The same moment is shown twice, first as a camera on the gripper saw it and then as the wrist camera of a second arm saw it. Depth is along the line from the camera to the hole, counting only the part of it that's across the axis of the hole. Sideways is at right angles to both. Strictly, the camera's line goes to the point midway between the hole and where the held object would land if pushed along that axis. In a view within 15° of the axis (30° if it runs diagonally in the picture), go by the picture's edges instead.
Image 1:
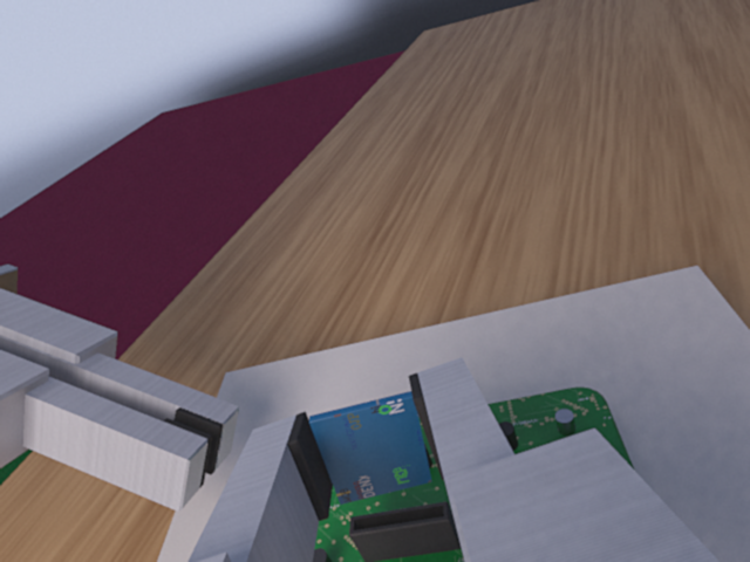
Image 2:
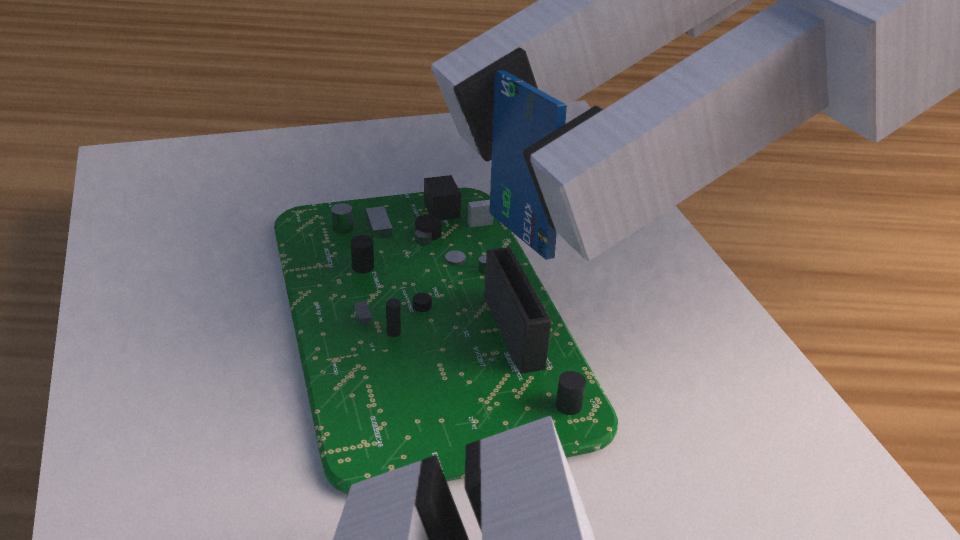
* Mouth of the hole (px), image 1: [397, 518]
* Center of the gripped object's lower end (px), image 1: [385, 490]
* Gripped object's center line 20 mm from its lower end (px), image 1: [371, 440]
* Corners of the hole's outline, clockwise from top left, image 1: [354, 519], [443, 505], [444, 516], [353, 530]
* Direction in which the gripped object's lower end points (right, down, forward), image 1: [0.18, 0.80, 0.57]
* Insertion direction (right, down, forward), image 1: [0.31, 0.79, 0.53]
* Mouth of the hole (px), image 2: [517, 282]
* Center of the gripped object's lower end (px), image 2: [520, 235]
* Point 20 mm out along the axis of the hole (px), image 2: [524, 204]
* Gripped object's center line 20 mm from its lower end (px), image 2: [525, 145]
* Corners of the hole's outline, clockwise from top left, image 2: [493, 251], [506, 249], [544, 317], [529, 319]
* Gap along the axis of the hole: 12.2 mm
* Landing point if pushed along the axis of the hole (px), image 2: [516, 281]
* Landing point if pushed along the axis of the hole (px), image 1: [399, 517]
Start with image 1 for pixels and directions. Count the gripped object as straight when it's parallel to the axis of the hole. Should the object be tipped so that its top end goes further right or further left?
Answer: left
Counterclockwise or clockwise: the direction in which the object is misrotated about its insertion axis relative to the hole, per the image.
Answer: counterclockwise
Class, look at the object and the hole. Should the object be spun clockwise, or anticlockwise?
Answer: clockwise
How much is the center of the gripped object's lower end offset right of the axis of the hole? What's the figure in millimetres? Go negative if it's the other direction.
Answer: 0.4
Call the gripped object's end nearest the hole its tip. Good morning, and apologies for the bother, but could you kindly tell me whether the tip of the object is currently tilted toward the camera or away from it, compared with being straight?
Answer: Away
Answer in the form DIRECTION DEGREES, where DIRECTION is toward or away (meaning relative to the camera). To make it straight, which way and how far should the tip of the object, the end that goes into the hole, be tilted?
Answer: toward 4
